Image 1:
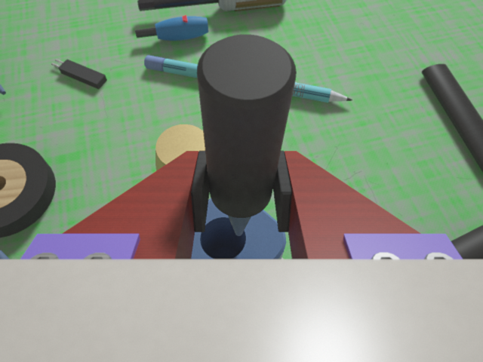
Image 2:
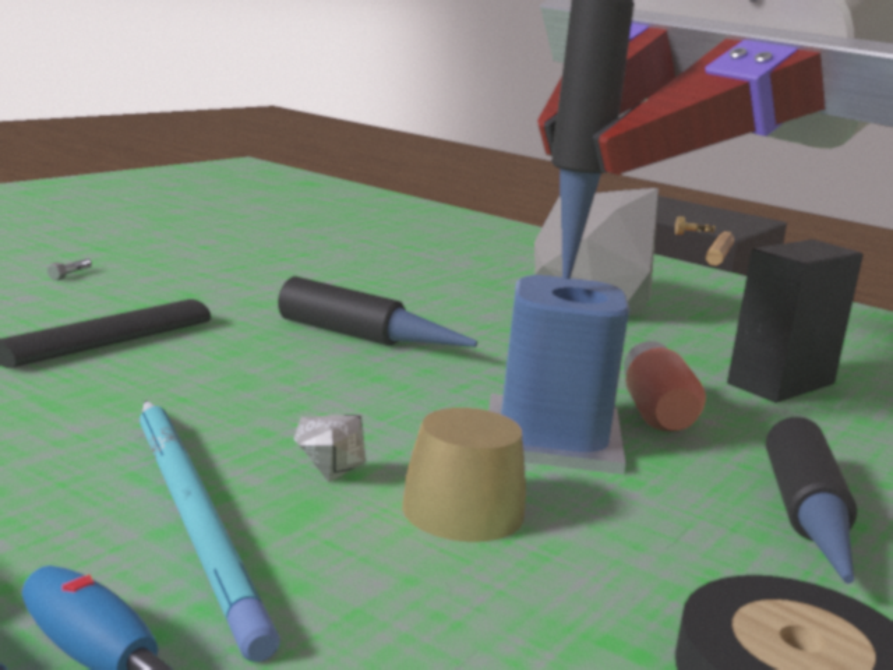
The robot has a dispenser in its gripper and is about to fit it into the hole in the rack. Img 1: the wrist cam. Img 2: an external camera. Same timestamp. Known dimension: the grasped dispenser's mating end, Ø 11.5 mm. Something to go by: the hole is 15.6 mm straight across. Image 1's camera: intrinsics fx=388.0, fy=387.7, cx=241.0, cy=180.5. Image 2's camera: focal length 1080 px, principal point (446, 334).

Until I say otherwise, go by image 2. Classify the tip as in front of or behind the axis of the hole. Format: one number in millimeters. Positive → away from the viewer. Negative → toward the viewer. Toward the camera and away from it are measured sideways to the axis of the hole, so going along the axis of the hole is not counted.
3
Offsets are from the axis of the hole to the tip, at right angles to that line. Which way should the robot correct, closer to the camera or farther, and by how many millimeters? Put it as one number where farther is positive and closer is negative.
-3 mm
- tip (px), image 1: (238, 232)
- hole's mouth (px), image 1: (223, 238)
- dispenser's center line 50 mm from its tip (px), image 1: (242, 151)
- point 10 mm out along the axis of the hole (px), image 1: (222, 227)
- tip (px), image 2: (566, 278)
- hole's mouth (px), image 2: (579, 295)
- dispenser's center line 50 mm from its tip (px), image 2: (590, 96)
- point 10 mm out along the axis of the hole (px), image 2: (584, 260)
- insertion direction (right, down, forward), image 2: [-0.09, 0.94, 0.32]
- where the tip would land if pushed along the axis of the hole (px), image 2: (564, 290)
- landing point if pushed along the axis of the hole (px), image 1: (238, 236)
